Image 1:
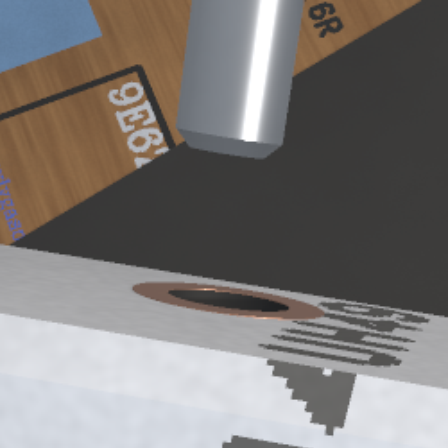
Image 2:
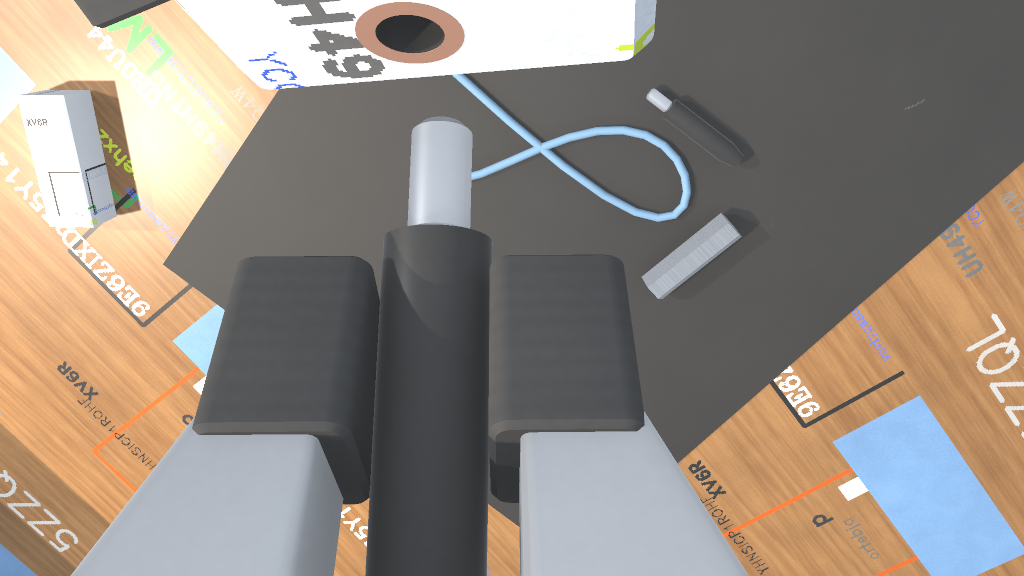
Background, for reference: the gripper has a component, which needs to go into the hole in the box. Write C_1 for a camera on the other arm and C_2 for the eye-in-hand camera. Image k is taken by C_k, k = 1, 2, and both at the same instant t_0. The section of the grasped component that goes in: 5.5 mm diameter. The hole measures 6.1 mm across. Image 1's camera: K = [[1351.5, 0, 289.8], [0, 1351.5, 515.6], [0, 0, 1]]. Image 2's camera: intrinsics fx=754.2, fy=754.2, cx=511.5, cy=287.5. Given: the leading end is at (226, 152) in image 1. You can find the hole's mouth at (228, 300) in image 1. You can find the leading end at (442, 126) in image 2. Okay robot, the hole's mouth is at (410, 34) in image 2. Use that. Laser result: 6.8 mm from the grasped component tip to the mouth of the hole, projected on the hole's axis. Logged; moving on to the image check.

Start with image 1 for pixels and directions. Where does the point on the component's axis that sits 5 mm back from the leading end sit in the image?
(241, 50)
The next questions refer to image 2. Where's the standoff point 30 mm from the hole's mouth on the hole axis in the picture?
(401, 374)
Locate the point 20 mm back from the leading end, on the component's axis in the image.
(434, 343)
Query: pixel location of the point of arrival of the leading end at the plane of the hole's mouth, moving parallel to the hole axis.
(443, 58)
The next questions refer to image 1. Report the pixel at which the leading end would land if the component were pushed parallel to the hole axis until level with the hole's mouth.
(210, 285)
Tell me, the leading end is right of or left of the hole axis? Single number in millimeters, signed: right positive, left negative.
-1.0
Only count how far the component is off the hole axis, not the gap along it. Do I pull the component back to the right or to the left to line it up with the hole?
right
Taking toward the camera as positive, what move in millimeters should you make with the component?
4.7 mm
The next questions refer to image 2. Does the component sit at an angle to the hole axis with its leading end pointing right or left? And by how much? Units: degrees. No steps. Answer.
1 degree right
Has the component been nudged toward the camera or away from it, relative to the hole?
Away from it
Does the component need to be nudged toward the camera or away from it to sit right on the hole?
Toward it
